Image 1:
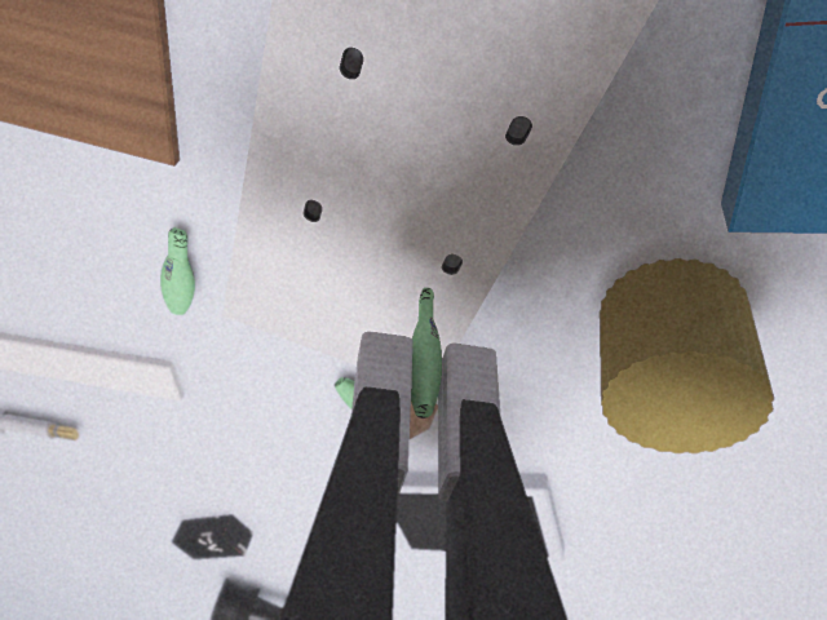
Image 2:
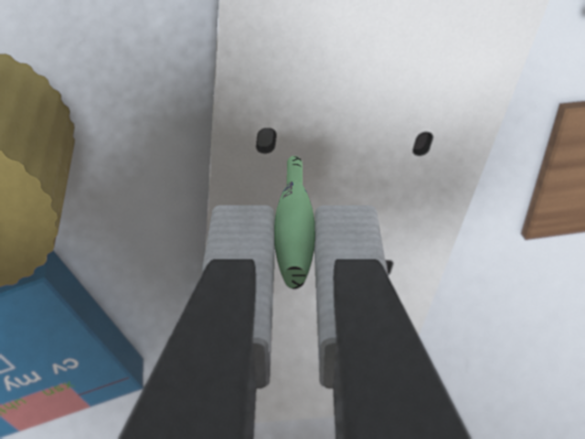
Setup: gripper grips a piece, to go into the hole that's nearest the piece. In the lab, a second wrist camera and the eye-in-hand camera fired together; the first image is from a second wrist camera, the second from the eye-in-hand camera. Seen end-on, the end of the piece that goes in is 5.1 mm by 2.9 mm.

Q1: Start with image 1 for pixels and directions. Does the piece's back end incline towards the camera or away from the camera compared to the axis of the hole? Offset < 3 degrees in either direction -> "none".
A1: none
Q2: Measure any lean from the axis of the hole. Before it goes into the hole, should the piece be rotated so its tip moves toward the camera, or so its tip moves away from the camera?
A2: It should be rotated so its tip moves away from the camera.
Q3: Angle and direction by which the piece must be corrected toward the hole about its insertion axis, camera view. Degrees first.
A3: 7° clockwise
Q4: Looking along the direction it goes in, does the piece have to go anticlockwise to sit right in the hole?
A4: No
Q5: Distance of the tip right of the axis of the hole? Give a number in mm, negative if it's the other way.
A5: -4.1
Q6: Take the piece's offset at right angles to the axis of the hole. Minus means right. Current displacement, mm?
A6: 4.1 mm
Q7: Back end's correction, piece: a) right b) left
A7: b
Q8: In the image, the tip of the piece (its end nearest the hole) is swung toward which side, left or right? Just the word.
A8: left
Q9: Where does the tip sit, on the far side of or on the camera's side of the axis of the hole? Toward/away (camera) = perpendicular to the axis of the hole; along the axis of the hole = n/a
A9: far side
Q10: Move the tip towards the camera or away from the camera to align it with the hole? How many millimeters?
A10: 0.9 mm towards
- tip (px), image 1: [426, 293]
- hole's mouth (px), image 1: [452, 264]
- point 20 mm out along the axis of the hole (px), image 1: [437, 323]
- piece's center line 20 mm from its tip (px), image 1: [424, 364]
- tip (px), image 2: [294, 164]
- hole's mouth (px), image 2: [266, 140]
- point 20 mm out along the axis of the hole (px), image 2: [281, 199]
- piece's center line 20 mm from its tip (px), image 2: [294, 230]
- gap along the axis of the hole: 10.8 mm
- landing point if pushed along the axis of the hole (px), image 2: [285, 135]
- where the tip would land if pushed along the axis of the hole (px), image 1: [434, 263]
